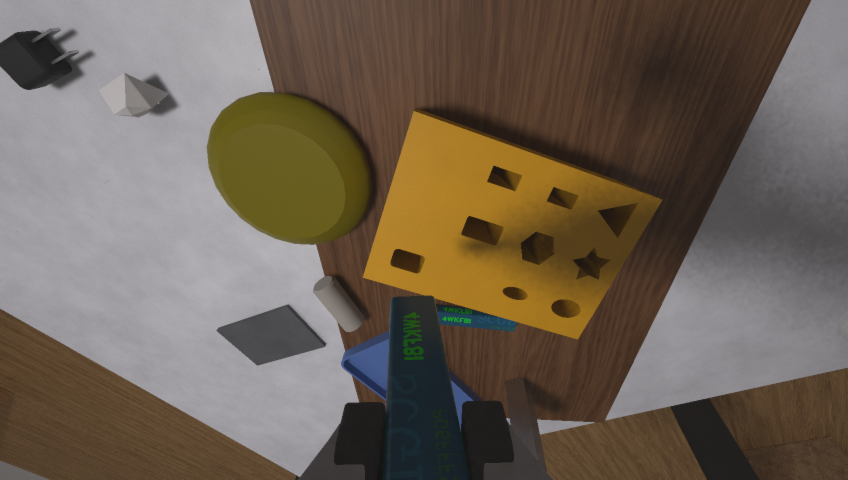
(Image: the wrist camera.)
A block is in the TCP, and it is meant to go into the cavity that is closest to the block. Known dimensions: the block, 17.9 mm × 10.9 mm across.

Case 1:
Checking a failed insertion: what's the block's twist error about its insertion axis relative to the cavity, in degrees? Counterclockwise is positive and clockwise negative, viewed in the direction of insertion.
19°
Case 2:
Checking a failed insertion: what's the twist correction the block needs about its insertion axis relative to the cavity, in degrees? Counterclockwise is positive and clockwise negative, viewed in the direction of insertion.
-19°
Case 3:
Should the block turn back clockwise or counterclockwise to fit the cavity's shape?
clockwise
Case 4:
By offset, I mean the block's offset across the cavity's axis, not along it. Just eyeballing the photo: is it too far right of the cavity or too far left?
It's too far right.
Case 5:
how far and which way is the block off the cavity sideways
3.9 mm right
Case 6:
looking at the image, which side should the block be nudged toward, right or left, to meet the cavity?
left
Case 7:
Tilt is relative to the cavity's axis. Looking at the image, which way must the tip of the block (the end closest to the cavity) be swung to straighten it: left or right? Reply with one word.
right
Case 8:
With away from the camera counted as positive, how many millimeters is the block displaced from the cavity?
-11.8 mm
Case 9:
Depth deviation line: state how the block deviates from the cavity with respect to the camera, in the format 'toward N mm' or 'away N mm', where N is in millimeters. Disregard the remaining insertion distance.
toward 11.8 mm
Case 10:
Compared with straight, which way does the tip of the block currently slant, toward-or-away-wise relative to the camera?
Away from the camera
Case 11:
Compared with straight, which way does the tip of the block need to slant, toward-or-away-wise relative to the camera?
Toward the camera
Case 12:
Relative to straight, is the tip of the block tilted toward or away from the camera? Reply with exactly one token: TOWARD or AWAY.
AWAY
